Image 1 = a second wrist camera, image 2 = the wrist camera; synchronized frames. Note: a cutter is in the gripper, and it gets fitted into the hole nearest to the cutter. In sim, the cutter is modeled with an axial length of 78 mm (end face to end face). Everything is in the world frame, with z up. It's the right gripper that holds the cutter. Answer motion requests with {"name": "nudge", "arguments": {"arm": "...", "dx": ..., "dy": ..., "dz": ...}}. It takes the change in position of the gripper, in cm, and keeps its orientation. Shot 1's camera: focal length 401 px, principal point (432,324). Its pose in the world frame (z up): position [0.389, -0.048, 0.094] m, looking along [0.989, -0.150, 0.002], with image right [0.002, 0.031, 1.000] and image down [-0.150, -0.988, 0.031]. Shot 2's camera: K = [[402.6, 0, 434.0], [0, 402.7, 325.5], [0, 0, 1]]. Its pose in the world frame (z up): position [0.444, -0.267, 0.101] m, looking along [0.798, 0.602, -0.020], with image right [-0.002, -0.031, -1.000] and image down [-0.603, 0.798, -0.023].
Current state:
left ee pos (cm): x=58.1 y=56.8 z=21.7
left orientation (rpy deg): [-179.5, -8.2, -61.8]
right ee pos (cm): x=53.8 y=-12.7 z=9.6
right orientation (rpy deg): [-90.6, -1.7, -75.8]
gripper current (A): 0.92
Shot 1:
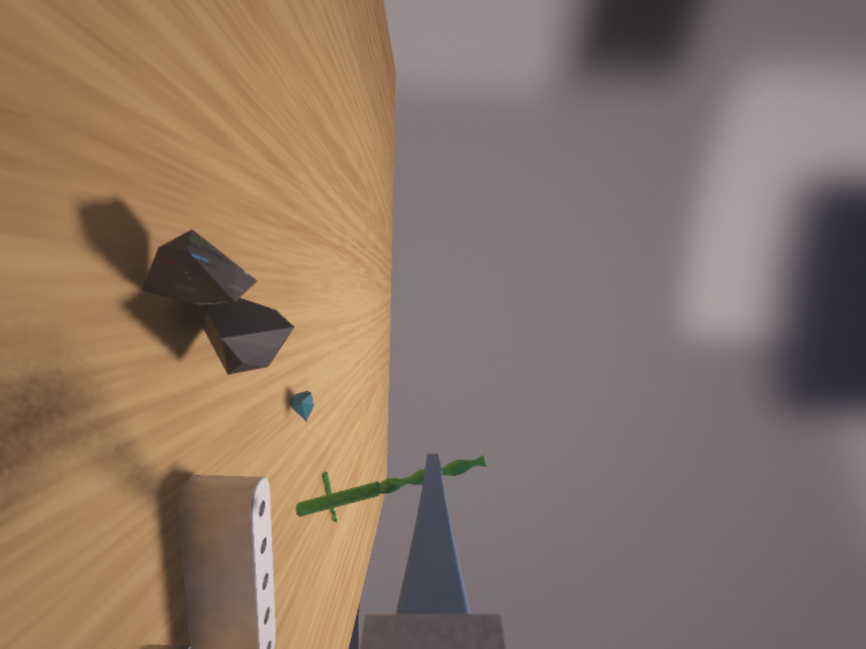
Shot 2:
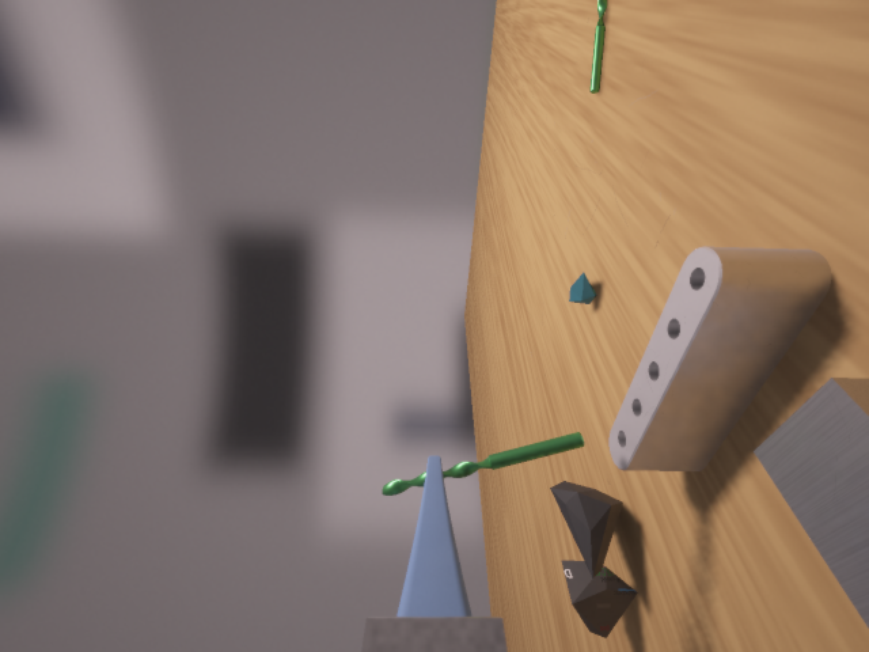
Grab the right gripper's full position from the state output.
x=53.8 y=-12.7 z=9.6

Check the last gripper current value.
0.92 A

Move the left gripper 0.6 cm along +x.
{"name": "nudge", "arguments": {"arm": "left", "dx": 0.6, "dy": 0.0, "dz": 0.0}}
